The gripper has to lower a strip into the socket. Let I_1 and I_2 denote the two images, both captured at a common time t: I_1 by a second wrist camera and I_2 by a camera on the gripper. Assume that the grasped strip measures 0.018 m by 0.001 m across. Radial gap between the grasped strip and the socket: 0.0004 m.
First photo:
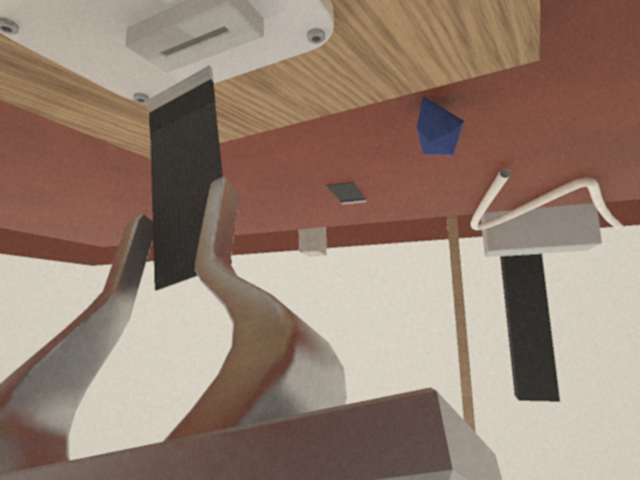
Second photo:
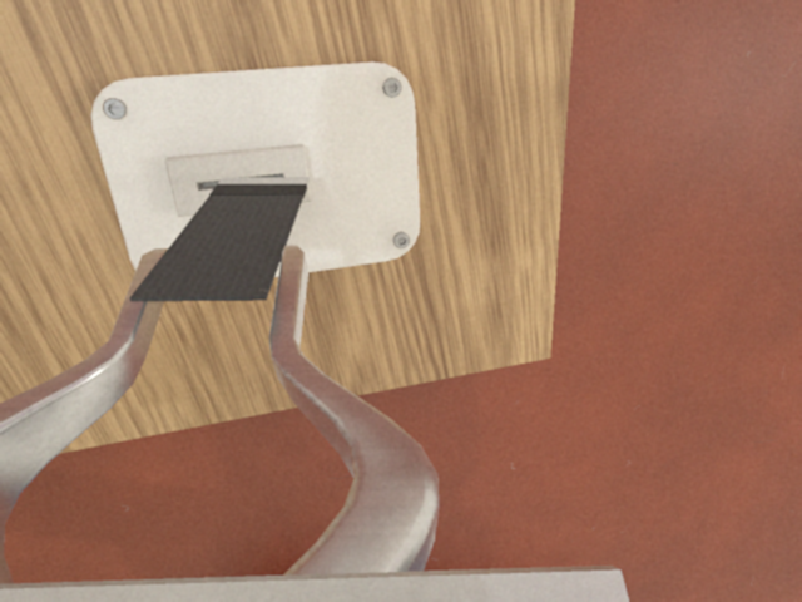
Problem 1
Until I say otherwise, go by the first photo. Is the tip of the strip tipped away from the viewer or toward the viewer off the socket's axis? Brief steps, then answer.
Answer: If it were straight, the strip would be seen about 61° from end-on
It's seen about 46° from end-on
Its tail end leans 61 - 46 = 15° toward the viewer, so its tip points away from the viewer
=> away
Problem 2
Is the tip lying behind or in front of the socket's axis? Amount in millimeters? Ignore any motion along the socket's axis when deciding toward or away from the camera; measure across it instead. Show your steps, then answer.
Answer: Tip at (179, 83), socket at (193, 42)
Gap along the axis ≈ 7.7 mm
Pushed straight in, it lands at (180, 53)
Its miss has a component of 12.8 px away from the viewer
Scale that way ≈ 2.61 px/mm
Offset = 12.8 / 2.61 = 4.9 mm
=> behind, 4.9 mm
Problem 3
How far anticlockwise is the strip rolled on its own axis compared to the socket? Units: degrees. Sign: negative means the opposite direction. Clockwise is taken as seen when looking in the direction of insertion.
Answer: -3
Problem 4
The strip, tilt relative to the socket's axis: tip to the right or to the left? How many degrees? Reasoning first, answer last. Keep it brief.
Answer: Tip at (179, 83)
30 mm back along its center line: (186, 196)
If it were straight, that would be at (175, 210)
The difference has a component of 11.1 px to the right
At about 4.99 px/mm, that's 11.1 / 4.99 = 2.2 mm
Its tail end leans asin(2.2 / 30) = 4° that way, so its tip points to the left
=> left, 4 deg
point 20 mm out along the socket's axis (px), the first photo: (191, 126)
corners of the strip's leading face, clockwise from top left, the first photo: (148, 99), (209, 64), (212, 67), (151, 101)
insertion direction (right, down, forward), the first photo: [-0.03, -0.98, 0.18]
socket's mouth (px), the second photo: (241, 182)
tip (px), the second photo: (266, 179)
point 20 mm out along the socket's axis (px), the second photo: (239, 203)
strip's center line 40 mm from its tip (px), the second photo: (213, 272)
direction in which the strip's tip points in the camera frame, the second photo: [-0.02, -0.53, 0.85]
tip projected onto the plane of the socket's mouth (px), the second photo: (265, 172)
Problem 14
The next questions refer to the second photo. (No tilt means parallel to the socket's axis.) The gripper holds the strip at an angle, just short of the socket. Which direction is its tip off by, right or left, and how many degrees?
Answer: Right, 13 degrees
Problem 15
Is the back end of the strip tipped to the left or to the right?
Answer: left
